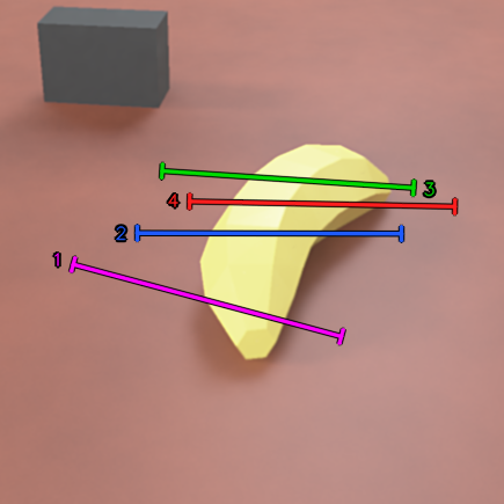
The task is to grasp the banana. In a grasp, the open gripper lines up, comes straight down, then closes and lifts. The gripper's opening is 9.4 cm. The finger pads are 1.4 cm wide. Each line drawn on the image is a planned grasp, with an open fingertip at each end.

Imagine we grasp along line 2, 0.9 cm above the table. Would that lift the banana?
Yes.
